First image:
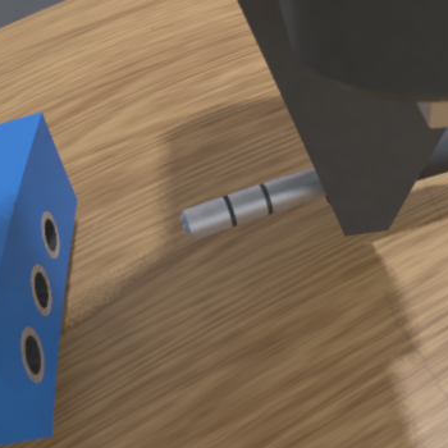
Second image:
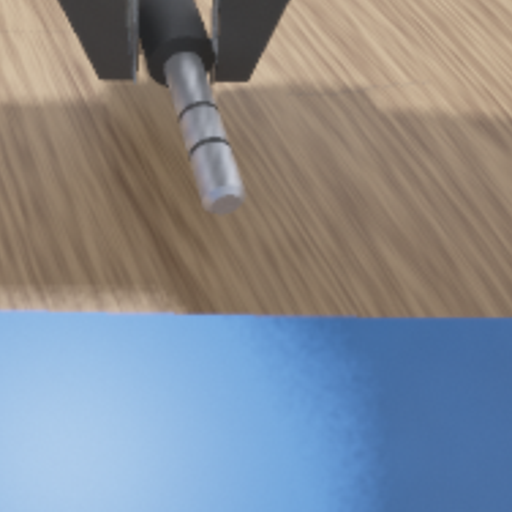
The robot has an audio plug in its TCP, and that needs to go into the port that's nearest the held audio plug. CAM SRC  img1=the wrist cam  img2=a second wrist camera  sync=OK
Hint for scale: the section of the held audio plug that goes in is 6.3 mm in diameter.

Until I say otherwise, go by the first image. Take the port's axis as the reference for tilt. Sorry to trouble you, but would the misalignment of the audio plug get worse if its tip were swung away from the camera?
No
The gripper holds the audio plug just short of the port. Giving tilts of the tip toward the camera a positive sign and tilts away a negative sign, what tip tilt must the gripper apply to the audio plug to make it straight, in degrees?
-9°
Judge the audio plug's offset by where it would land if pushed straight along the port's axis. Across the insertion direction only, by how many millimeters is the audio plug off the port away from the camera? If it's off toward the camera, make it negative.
-1 mm
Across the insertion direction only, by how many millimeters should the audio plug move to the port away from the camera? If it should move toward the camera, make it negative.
+1 mm
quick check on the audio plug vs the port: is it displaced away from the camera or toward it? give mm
toward the camera, 1 mm
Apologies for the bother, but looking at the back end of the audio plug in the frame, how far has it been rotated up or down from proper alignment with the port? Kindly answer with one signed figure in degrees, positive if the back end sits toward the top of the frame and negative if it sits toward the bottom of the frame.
+9°
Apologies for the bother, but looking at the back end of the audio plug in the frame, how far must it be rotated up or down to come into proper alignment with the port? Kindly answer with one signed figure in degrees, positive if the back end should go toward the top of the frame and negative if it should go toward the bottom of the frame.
-9°
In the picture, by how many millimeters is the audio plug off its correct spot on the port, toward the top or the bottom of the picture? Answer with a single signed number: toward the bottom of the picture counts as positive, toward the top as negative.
+4 mm
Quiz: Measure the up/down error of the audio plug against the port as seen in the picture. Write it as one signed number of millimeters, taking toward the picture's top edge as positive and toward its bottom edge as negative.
-4 mm
